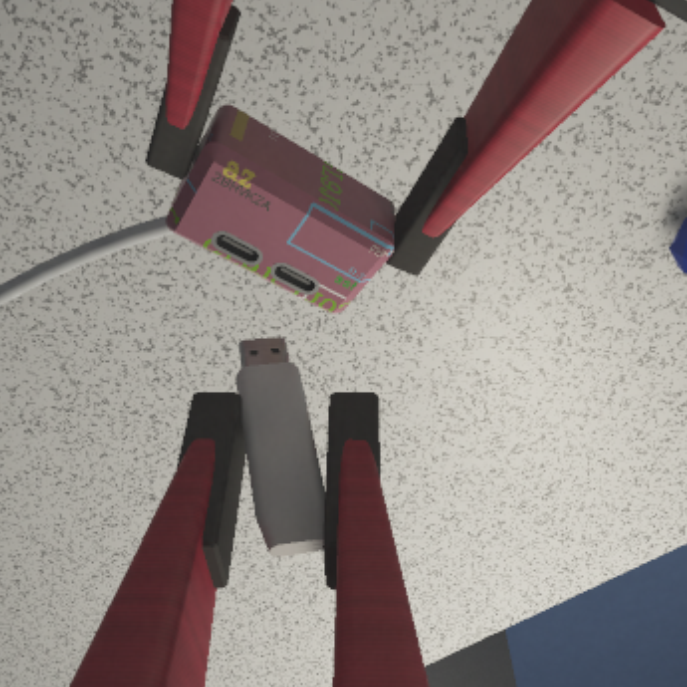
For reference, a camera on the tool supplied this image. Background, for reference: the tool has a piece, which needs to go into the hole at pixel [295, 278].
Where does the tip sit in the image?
(262, 342)
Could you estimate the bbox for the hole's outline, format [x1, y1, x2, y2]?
[274, 266, 315, 291]
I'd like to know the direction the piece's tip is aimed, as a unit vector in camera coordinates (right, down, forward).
[-0.19, -0.79, 0.58]
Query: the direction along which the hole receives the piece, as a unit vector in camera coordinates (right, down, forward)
[0.07, -0.75, 0.65]
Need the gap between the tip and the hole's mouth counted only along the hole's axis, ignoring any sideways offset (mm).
23.9 mm
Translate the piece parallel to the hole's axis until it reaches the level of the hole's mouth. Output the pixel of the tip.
(278, 256)
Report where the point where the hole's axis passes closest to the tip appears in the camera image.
(280, 364)
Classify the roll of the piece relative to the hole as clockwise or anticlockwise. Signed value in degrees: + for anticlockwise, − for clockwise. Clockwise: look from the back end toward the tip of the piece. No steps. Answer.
27
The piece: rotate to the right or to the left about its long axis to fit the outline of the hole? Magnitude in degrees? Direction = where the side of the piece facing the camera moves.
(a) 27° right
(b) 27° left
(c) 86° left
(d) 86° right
a
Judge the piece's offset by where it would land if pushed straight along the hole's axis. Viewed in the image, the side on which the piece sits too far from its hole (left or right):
Left
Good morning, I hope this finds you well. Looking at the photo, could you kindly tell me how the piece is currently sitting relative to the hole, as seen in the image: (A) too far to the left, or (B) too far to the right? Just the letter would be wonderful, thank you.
A
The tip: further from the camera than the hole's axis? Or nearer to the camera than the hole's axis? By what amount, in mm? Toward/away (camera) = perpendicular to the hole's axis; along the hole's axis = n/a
nearer, 4.6 mm
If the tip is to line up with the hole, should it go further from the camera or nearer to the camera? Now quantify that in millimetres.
further, 4.6 mm
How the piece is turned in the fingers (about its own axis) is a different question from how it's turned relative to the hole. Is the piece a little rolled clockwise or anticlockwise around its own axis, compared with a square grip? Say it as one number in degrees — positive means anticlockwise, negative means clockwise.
-7
